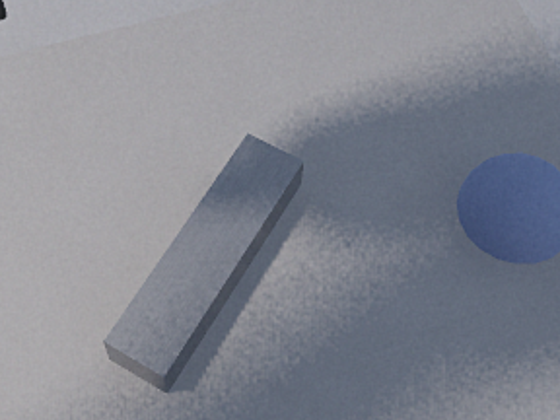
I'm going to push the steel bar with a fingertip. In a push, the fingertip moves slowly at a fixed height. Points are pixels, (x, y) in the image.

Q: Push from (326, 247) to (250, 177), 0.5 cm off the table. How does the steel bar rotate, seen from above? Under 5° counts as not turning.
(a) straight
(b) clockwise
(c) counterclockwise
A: c
